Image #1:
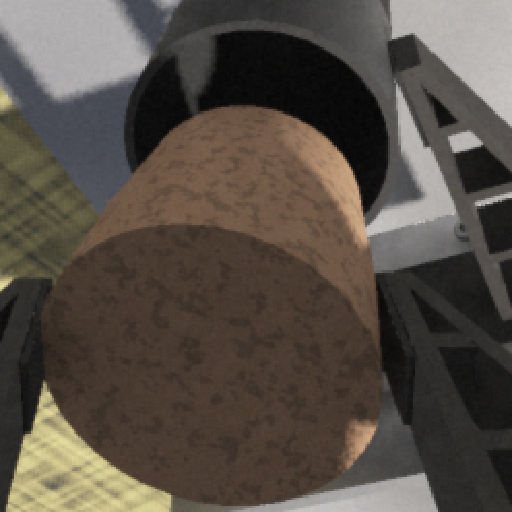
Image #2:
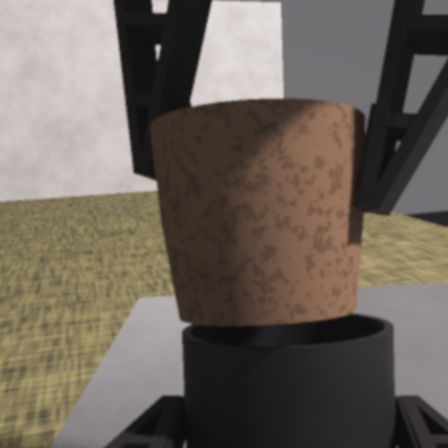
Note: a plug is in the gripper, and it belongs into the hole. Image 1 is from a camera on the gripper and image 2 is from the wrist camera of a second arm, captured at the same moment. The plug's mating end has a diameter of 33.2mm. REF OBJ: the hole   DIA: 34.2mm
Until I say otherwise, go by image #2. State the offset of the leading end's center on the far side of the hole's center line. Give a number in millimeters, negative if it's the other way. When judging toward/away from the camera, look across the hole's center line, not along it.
-5.9
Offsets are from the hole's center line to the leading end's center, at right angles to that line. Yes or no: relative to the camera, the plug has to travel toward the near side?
No
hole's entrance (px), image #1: x=258, y=148
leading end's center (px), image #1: x=250, y=204
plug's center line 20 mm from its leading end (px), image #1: x=223, y=302
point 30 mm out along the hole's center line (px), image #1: x=226, y=298
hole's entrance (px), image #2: x=287, y=326
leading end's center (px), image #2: x=267, y=312
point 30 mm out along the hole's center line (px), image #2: x=282, y=155
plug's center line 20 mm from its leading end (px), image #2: x=261, y=192
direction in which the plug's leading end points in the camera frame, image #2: [0.05, 1.00, 0.01]
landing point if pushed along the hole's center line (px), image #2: x=268, y=332
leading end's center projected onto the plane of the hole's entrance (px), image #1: x=253, y=190
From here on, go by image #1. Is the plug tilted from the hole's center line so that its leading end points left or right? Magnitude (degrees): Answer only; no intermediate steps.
2° right
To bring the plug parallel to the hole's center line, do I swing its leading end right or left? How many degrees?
2° left
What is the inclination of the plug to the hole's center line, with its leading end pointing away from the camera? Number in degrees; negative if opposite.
+1
